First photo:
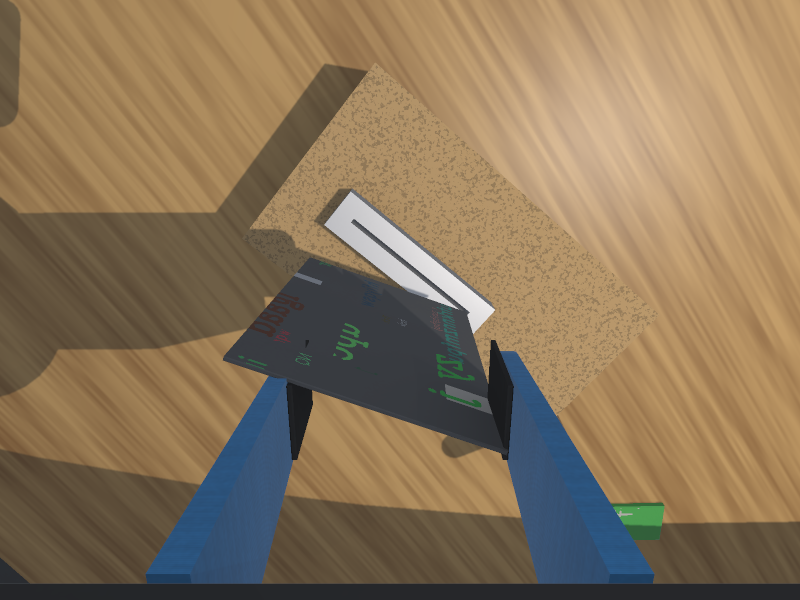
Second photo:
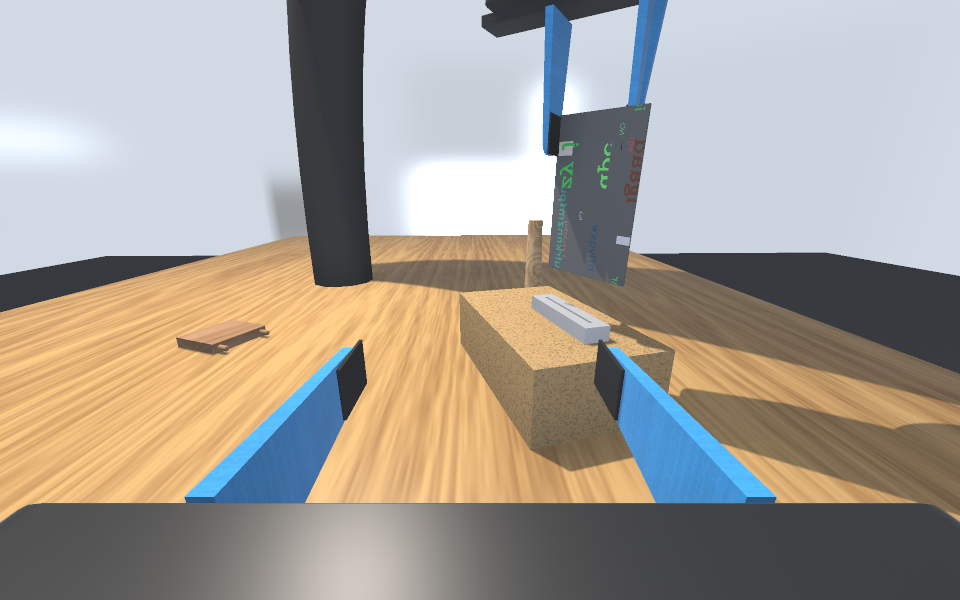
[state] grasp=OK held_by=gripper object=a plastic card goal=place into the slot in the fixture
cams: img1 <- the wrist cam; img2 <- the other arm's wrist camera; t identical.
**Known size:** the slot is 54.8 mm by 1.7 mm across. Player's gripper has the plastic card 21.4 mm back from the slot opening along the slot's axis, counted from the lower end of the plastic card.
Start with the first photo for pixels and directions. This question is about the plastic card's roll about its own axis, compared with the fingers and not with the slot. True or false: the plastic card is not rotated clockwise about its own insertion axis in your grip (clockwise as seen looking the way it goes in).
False
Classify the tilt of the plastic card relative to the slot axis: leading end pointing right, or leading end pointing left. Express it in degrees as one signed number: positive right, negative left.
2
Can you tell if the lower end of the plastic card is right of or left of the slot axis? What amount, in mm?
8.3 mm left
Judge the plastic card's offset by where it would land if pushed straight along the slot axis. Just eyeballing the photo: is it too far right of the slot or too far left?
It's too far left.
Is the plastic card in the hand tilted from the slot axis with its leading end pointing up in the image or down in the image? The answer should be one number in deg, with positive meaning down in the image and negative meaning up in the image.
2
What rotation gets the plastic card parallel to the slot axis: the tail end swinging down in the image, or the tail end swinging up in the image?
Down
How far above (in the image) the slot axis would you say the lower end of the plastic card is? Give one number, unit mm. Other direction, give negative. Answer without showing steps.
-0.3
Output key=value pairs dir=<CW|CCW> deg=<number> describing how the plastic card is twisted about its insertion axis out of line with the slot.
dir=CCW deg=20
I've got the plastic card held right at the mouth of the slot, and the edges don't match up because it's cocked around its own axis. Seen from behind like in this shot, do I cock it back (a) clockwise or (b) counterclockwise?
a
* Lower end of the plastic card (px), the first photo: x=388, y=286
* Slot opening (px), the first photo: x=411, y=268
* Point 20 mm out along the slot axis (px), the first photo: x=413, y=283
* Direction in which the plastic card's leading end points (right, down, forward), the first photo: [0.02, -0.28, 0.96]
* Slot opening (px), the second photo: x=566, y=308
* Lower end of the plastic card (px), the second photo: x=582, y=275
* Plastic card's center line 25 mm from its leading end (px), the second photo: x=587, y=232
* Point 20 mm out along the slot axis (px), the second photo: x=568, y=276
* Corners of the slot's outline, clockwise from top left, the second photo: x=545, y=297, x=547, y=297, x=592, y=322, x=589, y=322
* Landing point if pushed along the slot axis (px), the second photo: x=579, y=310
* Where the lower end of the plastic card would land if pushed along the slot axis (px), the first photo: x=389, y=269
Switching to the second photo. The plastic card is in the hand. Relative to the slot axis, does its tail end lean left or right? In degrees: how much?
1° right
